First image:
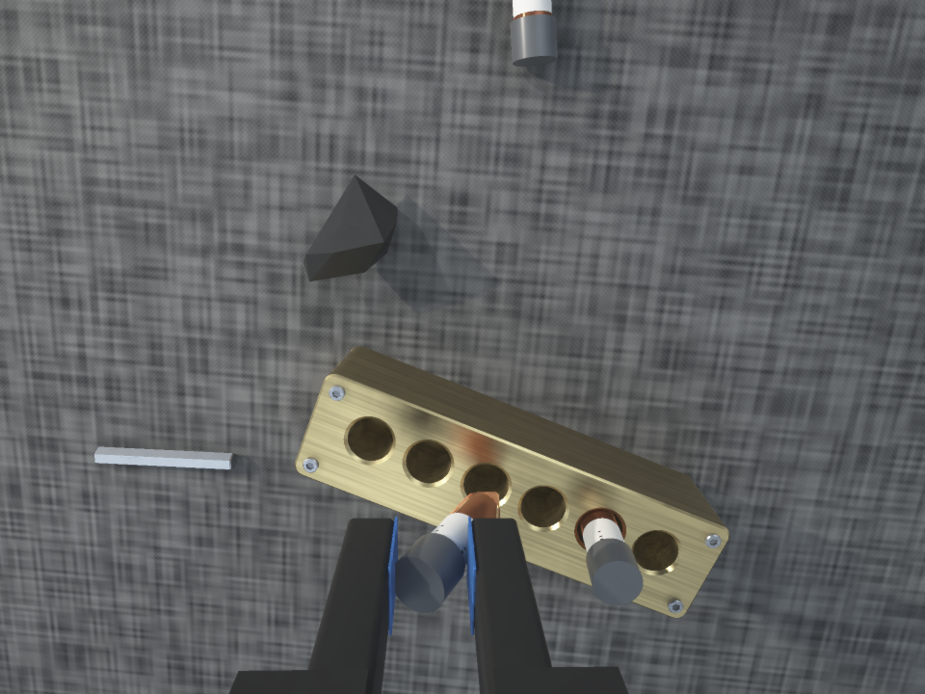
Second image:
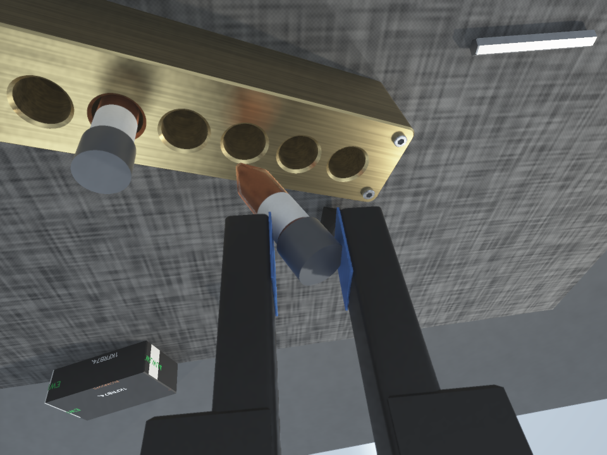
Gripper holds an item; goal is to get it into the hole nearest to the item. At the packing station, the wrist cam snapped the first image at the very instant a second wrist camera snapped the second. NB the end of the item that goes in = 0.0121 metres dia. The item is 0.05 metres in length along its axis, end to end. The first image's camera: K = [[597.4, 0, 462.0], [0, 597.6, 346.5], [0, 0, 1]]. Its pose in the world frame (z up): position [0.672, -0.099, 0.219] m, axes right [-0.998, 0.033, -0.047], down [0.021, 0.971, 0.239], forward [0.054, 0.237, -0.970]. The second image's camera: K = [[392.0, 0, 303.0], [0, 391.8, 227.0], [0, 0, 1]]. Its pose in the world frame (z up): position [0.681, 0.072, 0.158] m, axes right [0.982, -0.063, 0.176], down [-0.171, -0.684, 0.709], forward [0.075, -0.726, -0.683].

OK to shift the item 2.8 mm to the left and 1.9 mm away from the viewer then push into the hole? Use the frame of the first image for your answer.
Not yet. Swing the item's rear end 22 degrees to the right, pivoting on its leading end. Then make that move, and slide it straight in.
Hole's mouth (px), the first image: (486, 486)
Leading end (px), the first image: (494, 495)
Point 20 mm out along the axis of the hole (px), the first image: (485, 517)
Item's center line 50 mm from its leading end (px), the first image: (417, 585)
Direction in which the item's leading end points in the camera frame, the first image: [0.42, -0.20, 0.89]
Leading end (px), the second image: (239, 166)
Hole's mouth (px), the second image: (244, 144)
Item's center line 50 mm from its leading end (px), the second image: (322, 265)
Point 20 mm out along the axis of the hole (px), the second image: (249, 179)
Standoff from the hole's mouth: 10.1 mm
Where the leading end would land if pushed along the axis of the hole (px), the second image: (237, 149)
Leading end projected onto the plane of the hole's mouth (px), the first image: (494, 481)
